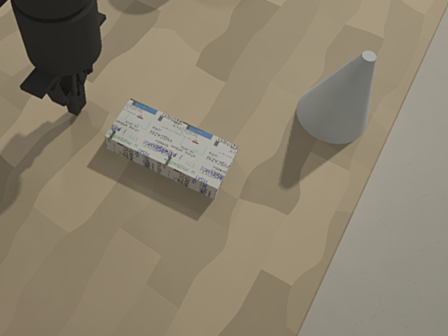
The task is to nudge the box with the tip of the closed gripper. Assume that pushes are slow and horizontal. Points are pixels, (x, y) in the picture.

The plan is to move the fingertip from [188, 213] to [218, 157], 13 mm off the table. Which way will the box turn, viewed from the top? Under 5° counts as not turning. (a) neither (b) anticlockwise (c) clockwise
b
